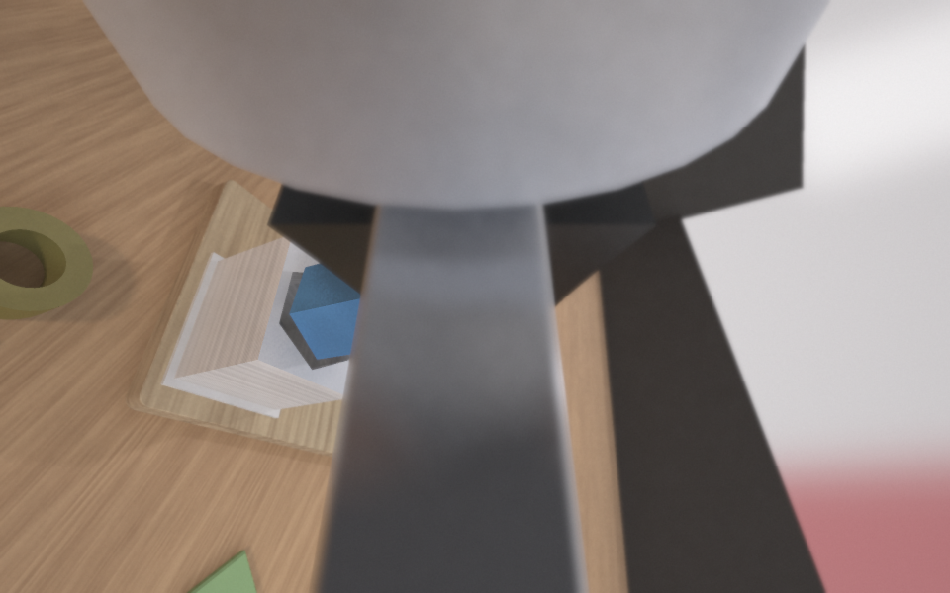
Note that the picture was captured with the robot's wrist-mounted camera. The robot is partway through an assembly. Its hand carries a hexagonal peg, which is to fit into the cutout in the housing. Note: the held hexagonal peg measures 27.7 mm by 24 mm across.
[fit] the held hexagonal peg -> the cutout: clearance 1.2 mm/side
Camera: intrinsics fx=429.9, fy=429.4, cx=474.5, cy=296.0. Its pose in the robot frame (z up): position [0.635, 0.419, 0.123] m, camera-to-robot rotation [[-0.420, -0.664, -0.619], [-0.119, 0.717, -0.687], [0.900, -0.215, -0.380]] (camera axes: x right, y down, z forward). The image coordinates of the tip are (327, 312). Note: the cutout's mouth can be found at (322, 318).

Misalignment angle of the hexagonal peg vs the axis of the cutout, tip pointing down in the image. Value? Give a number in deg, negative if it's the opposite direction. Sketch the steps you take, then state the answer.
Tip at (327, 312)
10 mm back along its center line: (355, 306)
If it were straight, that would be at (356, 305)
The difference has a component of 1.6 px down in the image
At about 3.8 px/mm, that's 1.6 / 3.8 = 0.4 mm
Its rear end leans asin(0.4 / 10) = 2° that way, so its tip points up in the image
Answer: -2

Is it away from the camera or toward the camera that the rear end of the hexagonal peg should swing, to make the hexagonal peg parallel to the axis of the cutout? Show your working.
If it were straight, the hexagonal peg would be seen about 49° from end-on
It's seen about 47° from end-on
Its rear end leans 49 - 47 = 2° toward the camera, so its tip points away from the camera
Answer: Away

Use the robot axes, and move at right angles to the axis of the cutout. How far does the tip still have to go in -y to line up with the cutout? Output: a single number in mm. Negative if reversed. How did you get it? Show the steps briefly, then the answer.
Move down in the image ≈ 1.1 mm, along [-0.77, 0.63, 0.00]
Move away from the camera ≈ 1.5 mm, along [-0.63, -0.77, 0.00]
y: 1.1 × 0.63 + 1.5 × -0.77 = -0.5 mm
Answer: +0.5

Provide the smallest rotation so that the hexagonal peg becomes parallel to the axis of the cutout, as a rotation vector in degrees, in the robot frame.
[3, 1, 0]

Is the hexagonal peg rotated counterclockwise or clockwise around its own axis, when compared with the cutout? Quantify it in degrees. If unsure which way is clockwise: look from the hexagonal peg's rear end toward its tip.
Clockwise, 3°

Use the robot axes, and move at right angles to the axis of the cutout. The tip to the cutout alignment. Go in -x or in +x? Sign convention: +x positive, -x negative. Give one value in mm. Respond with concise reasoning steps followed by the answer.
Move down in the image ≈ 1.1 mm, along [-0.77, 0.63, 0.00]
Move away from the camera ≈ 1.5 mm, along [-0.63, -0.77, 0.00]
x: 1.1 × -0.77 + 1.5 × -0.63 = -1.8 mm
Answer: -1.8

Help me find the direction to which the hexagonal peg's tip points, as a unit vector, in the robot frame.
[0.01, -0.05, -1.00]

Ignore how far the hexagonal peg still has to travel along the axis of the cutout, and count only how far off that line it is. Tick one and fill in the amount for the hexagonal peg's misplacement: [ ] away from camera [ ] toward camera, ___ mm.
Toward camera, 1.5 mm

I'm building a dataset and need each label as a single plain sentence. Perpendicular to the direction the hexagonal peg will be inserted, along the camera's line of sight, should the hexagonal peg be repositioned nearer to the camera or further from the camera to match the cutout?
It should be repositioned further from the camera.

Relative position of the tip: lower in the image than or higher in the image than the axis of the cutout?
Higher

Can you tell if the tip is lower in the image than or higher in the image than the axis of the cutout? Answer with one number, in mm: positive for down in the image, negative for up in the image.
-1.1

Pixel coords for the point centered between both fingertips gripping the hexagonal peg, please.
(469, 296)

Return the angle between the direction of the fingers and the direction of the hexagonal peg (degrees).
64°

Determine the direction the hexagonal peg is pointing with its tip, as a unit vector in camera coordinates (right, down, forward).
[-0.90, 0.17, 0.40]

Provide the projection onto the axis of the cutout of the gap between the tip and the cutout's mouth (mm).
3.3 mm

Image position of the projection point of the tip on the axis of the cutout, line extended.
(331, 315)

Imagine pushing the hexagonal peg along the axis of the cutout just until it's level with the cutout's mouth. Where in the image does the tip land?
(317, 315)

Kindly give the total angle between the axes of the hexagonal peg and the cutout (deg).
3°
